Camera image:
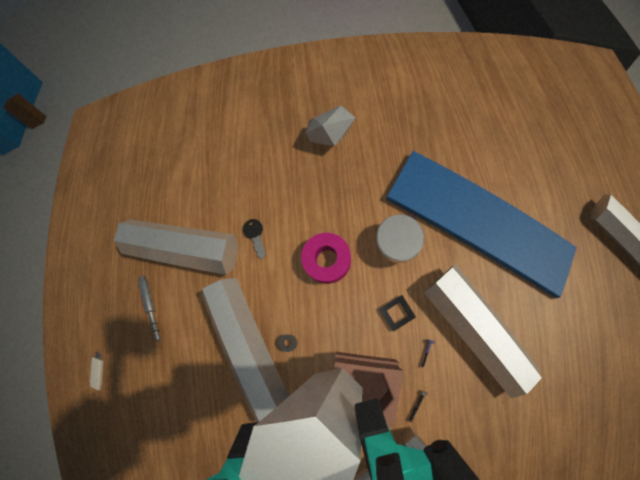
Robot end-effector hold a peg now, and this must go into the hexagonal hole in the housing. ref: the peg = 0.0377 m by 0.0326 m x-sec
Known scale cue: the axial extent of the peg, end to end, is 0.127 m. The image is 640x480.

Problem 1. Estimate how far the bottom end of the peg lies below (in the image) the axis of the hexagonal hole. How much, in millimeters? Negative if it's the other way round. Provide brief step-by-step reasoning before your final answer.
Tip at (334, 394), hexagonal hole at (364, 396)
Gap along the axis ≈ 5.2 mm
Pushed straight in, it lands at (334, 392)
Its miss has a component of 3.6 px toward the top of the picture
Scale that way ≈ 1.42 px/mm
Offset = 3.6 / 1.42 = 2.5 mm
So: -2.5
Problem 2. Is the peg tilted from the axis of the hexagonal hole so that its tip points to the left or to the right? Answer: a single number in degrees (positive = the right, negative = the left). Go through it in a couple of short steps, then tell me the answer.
Tip at (334, 394)
50 mm back along its center line: (325, 412)
If it were straight, that would be at (328, 412)
The difference has a component of 2.4 px to the left
At about 1.96 px/mm, that's 2.4 / 1.96 = 1.2 mm
Its back end leans asin(1.2 / 50) = 1° that way, so its tip points to the right
So: 1
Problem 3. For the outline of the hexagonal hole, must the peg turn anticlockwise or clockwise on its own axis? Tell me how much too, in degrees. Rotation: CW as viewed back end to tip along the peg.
Clockwise, 22 degrees
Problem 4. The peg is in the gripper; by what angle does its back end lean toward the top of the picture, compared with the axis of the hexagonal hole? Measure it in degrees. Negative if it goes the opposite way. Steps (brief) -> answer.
Tip at (334, 394)
50 mm back along its center line: (325, 412)
If it were straight, that would be at (328, 412)
The difference has a component of 0.4 px toward the top of the picture
At about 1.82 px/mm, that's 0.4 / 1.82 = 0.2 mm
Its back end leans asin(0.2 / 50) = 0° that way
So: 0
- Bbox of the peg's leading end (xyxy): [307, 368, 361, 418]
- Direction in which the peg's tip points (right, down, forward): [0.13, 0.26, 0.96]
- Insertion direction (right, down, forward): [0.10, 0.26, 0.96]
